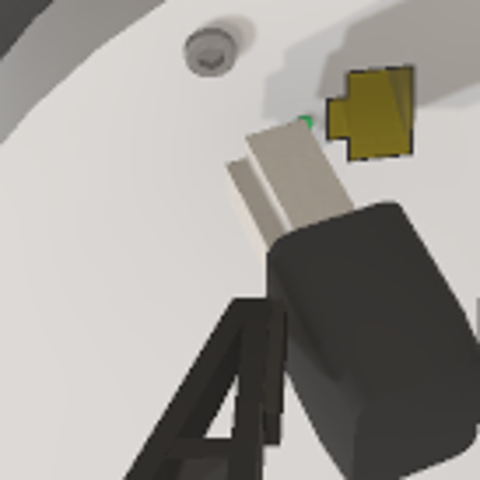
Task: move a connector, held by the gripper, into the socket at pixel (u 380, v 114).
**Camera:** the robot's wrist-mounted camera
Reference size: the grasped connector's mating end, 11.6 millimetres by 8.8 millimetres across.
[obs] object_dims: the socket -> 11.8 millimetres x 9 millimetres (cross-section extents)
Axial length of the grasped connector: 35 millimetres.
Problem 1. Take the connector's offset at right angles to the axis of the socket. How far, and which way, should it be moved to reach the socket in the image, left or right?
12.3 mm right
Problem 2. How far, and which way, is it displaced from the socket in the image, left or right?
12.3 mm left
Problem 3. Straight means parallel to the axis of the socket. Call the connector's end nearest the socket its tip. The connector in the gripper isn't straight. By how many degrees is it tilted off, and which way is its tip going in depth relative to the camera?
12°, tip toward the camera
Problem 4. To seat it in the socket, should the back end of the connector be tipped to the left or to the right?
left
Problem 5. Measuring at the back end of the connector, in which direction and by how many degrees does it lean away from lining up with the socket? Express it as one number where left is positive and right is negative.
-14°
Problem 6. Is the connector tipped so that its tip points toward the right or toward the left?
Its tip points toward the left.
